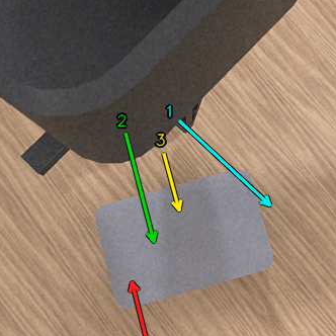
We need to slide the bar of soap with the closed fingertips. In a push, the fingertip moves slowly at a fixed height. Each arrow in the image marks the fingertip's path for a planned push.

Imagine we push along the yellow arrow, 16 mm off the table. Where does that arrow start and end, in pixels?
From [164, 154] to [179, 209]

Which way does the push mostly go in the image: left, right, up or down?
down

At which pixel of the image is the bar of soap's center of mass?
[184, 237]

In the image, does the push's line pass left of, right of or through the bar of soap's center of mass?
Through it

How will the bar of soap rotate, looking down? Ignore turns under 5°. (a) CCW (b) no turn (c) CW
b
